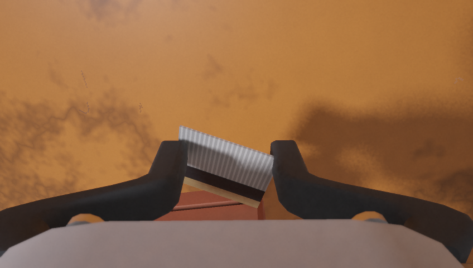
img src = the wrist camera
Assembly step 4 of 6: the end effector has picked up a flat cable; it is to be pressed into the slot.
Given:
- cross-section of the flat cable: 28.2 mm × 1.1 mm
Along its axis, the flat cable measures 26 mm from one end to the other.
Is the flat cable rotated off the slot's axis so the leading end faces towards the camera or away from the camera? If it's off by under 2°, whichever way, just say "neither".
away

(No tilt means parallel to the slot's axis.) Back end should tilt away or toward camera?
away

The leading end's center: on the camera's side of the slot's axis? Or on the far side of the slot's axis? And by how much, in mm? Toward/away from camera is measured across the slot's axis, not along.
camera's side, 2 mm

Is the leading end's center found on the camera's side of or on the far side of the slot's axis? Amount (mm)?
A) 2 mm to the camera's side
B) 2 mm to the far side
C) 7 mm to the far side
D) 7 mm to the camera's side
A

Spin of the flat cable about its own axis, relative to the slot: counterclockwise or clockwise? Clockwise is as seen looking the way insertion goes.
clockwise

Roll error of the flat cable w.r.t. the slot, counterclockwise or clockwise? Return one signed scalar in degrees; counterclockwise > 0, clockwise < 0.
-13.6

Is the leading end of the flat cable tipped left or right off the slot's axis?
left

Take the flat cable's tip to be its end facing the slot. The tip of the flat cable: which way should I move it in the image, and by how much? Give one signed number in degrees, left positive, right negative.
-14.3°

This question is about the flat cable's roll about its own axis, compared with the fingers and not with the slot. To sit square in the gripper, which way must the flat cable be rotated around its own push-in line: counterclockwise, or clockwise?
It must be rotated counterclockwise, by 16.1 degrees.
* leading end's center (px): [216, 192]
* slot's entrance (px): [206, 205]
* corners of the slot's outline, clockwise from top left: [165, 207], [248, 199], [248, 203], [164, 211]
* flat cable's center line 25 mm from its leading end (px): [229, 144]
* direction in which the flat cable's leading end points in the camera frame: [-0.19, 0.66, 0.73]
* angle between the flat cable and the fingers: 67.4°
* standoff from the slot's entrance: 6 mm
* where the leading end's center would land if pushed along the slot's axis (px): [219, 205]
